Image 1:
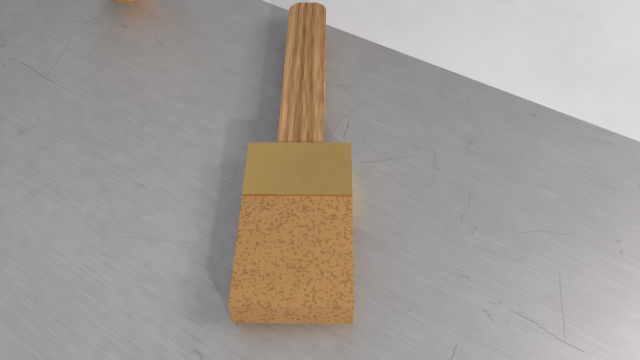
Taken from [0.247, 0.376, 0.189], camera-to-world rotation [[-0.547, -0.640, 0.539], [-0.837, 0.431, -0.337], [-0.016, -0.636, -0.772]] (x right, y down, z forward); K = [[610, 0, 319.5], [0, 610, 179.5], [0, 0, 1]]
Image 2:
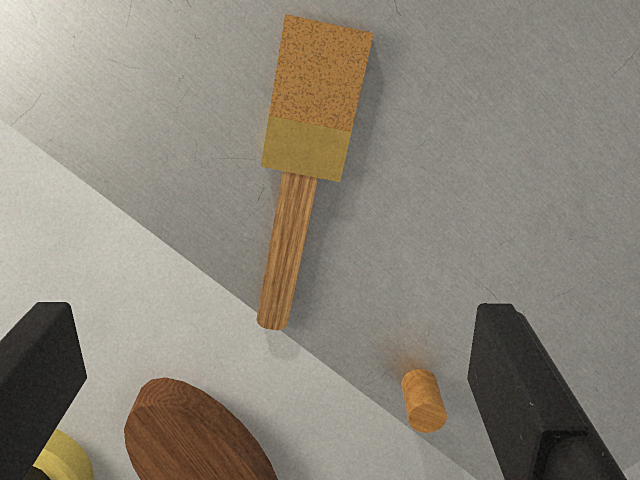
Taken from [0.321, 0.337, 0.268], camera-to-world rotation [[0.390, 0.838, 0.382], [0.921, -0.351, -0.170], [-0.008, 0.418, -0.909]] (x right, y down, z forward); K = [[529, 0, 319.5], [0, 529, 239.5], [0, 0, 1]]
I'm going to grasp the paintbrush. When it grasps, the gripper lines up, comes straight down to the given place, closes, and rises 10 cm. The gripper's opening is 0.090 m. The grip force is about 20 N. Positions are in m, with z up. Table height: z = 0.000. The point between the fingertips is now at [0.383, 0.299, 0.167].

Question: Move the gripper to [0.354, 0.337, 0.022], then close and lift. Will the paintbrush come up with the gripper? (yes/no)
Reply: no

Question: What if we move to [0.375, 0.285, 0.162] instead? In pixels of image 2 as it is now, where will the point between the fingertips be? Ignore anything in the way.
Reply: [209, 323]

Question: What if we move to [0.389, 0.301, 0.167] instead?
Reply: [291, 358]

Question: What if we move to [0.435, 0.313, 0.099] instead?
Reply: [381, 328]

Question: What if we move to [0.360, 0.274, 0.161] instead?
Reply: [136, 283]
